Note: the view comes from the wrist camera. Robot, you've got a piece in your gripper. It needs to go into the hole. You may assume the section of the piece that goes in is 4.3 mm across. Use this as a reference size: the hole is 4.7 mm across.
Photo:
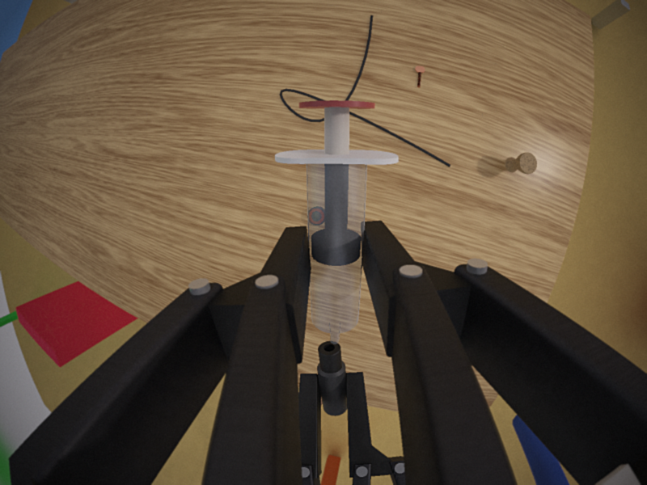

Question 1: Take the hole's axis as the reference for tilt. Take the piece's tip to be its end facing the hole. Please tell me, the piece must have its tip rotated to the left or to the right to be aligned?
To the right.
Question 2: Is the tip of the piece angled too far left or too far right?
Too far left
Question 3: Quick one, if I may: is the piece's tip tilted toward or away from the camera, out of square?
Away
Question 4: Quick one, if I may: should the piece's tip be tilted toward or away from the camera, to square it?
Toward
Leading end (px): [334, 341]
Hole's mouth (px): [329, 347]
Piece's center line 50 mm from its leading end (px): [336, 226]
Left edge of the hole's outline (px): [323, 348]
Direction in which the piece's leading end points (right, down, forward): [0.00, 0.91, 0.42]
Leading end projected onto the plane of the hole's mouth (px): [335, 346]
